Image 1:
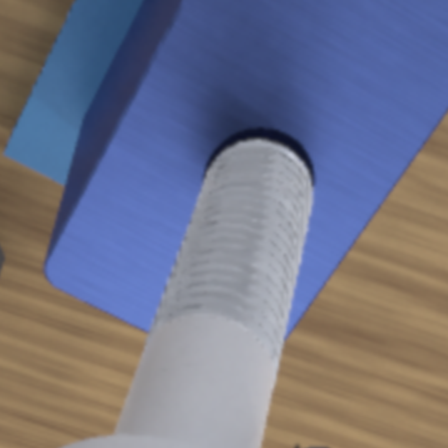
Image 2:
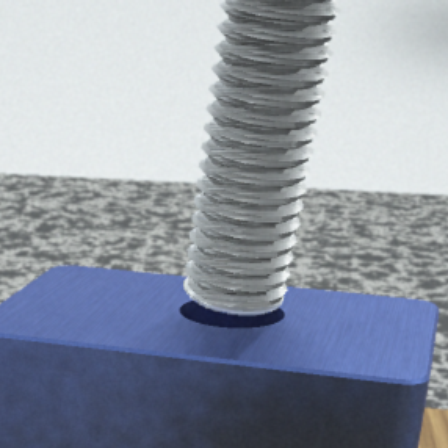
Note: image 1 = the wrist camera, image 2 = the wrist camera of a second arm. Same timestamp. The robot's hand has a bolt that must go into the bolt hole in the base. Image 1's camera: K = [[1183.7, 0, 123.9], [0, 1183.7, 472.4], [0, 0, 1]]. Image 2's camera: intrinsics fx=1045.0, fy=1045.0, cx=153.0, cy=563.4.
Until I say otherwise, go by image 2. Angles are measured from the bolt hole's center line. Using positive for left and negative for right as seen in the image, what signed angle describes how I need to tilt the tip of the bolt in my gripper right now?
-5°
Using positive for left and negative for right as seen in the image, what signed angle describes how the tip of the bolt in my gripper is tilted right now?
5°
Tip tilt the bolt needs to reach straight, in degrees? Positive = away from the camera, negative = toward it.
-7°
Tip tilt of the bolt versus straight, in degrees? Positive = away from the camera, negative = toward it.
+7°
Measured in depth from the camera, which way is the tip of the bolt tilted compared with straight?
Away from the camera
